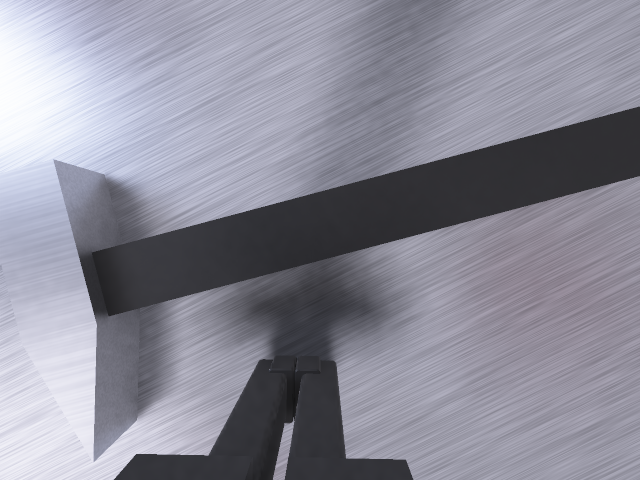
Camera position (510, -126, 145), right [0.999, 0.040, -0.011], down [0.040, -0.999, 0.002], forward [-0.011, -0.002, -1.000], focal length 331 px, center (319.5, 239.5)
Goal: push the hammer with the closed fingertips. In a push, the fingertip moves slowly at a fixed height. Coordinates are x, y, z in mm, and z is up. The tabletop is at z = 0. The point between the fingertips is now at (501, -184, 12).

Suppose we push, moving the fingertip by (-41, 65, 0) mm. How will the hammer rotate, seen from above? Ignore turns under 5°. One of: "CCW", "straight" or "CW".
CCW

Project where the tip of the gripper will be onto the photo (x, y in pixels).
(201, 215)

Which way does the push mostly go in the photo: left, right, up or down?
up

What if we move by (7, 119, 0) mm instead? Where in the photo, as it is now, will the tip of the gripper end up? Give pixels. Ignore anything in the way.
(326, 85)
